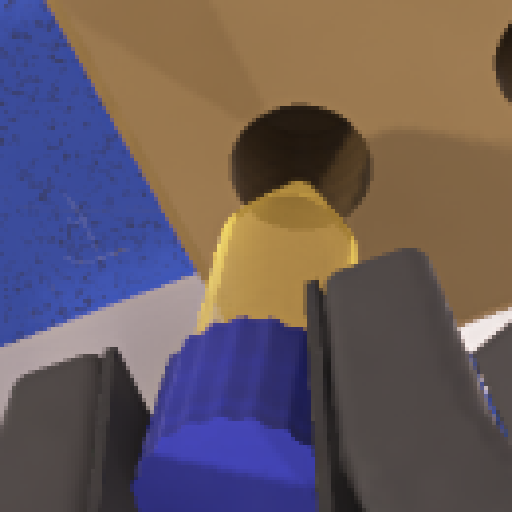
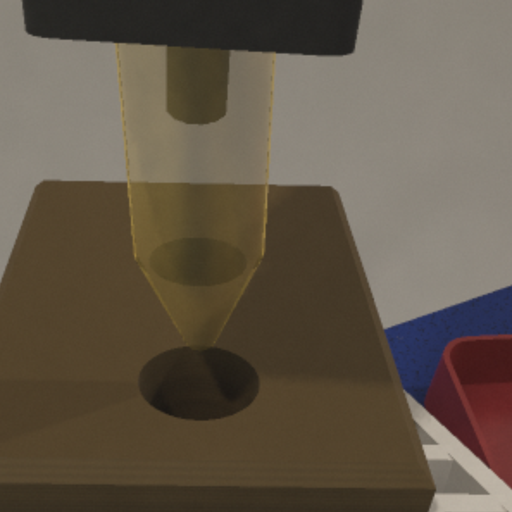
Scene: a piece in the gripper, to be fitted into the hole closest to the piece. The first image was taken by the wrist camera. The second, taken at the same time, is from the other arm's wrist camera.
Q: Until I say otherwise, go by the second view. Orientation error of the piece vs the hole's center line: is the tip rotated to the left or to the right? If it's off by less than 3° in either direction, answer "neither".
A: neither
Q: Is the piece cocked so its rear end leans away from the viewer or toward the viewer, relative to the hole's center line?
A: Toward
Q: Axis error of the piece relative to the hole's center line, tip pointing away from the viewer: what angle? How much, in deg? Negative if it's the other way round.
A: 4.1
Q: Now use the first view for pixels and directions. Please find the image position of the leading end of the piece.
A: (299, 196)
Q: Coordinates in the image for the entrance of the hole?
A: (300, 168)
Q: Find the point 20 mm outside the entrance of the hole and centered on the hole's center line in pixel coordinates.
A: (297, 285)
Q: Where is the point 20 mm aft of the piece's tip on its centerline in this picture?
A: (275, 317)
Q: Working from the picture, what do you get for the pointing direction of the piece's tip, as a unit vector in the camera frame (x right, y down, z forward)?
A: [0.13, -0.44, 0.89]
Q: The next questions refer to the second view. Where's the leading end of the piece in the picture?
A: (200, 341)
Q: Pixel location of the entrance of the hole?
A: (198, 380)
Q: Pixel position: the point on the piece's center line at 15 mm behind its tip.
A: (198, 201)
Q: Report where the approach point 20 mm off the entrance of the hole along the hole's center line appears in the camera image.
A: (204, 196)
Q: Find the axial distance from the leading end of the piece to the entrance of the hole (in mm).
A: 5.0
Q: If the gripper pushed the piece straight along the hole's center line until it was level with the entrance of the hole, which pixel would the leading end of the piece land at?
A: (199, 381)
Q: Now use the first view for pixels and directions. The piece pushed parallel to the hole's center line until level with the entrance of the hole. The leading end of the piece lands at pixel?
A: (300, 169)
